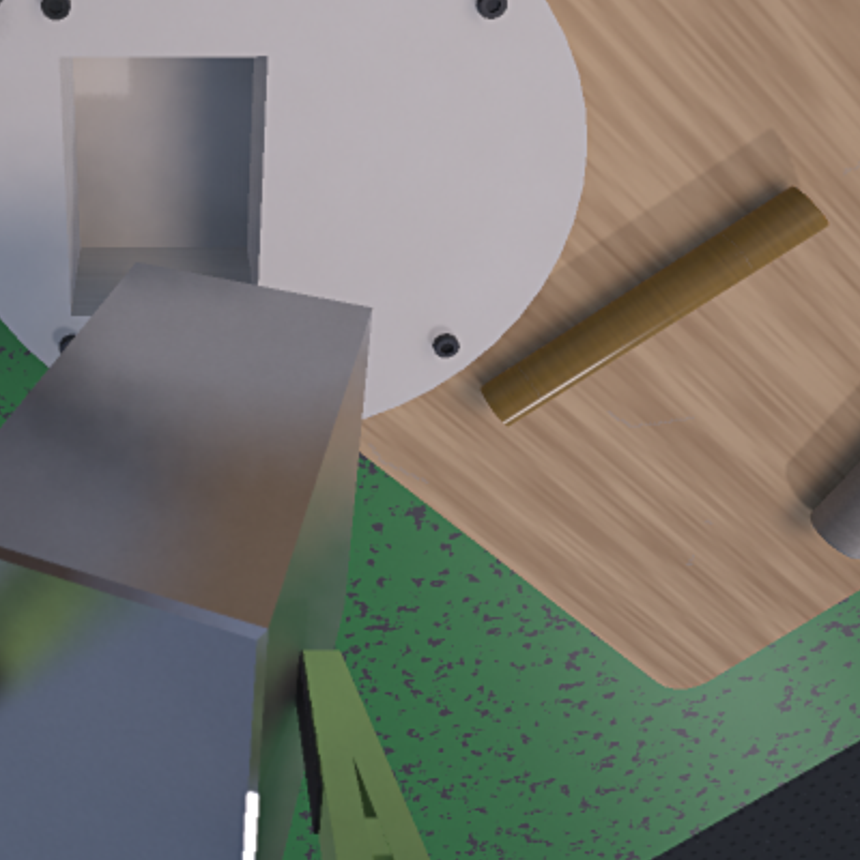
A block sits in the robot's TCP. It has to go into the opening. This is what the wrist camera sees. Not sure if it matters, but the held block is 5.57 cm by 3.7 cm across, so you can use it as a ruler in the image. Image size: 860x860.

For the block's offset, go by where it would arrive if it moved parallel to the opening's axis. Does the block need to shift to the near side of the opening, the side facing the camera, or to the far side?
near
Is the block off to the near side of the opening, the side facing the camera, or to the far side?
far
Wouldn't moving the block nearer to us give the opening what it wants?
Yes
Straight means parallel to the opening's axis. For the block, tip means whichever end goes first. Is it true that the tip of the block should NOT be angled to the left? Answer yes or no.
no
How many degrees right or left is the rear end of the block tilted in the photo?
20° left.
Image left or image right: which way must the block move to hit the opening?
Image left
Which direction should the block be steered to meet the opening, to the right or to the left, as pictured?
It should be steered to the left.
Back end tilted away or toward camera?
toward
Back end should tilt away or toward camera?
away
